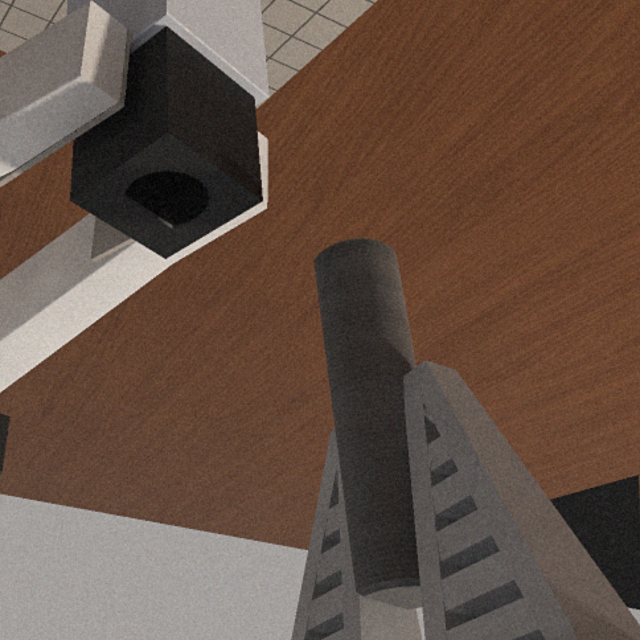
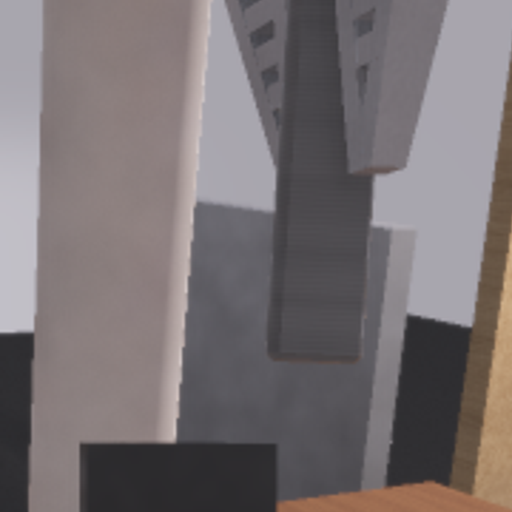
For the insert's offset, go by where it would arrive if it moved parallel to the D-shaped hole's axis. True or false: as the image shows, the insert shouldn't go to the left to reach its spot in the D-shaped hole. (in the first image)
False
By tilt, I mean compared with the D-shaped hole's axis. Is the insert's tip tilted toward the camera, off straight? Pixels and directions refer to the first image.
Yes.
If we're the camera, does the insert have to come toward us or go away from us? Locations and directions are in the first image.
toward us
